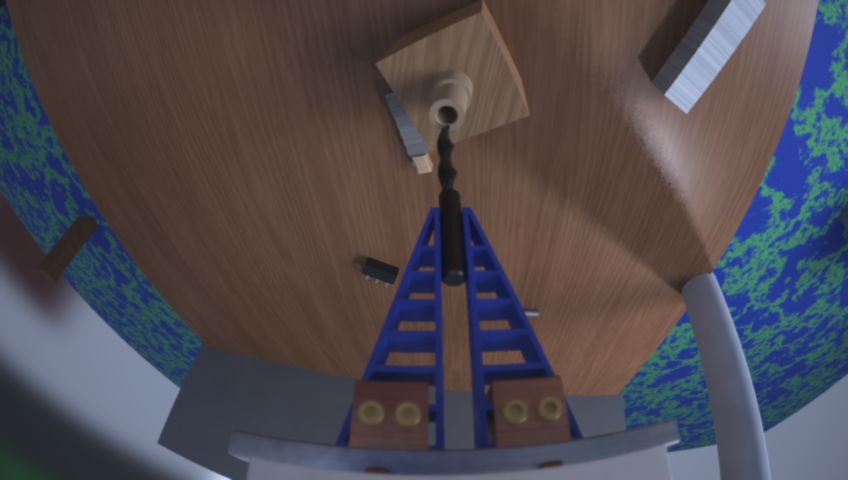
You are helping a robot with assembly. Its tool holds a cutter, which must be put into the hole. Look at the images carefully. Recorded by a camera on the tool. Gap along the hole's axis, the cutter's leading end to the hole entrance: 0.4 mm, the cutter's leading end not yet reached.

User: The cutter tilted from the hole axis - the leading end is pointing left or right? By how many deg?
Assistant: 9 deg left
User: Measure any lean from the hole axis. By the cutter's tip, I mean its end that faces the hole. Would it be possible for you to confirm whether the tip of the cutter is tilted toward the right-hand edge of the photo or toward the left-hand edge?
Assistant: It is tilted toward the left-hand edge.
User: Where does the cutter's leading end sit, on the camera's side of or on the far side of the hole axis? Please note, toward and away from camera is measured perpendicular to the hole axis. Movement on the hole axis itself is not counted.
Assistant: far side
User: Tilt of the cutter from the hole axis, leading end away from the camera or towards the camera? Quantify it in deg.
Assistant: 1 deg towards
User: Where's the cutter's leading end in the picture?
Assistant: x=444, y=131
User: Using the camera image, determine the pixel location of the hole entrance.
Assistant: x=446, y=115
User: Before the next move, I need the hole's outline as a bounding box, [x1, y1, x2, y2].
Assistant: [436, 106, 457, 124]
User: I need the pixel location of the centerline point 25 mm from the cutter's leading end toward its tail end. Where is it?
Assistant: x=447, y=161
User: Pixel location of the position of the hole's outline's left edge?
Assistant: x=436, y=113
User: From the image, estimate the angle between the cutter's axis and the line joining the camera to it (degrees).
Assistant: 30
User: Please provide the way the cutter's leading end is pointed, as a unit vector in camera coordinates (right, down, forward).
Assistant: [0.01, -0.73, 0.68]
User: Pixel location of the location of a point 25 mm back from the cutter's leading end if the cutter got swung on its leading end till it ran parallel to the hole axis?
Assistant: x=438, y=158
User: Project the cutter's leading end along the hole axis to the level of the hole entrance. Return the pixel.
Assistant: x=444, y=130
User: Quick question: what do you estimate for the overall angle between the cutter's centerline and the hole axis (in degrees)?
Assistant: 9
